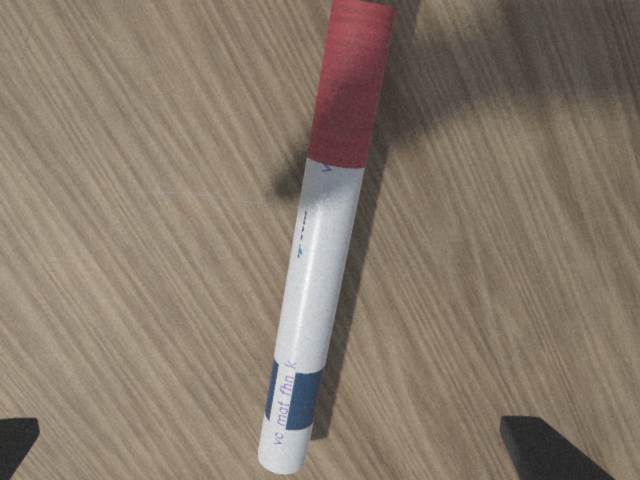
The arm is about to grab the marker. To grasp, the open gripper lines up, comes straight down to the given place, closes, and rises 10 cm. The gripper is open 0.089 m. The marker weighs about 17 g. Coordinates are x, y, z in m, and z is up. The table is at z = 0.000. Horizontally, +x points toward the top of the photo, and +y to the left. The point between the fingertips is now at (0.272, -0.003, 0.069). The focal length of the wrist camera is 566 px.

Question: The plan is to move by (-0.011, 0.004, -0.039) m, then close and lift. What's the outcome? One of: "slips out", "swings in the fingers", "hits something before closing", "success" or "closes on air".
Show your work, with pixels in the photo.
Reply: Open fingertips: (97, 366) and (435, 365)
Their height above the table: 0.031 m
Way in: clear.
Between the pads: nothing. They close 0.015 m short of it.
Answer: closes on air

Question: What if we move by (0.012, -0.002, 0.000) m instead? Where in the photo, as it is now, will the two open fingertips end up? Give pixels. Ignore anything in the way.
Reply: (37, 372) and (515, 371)
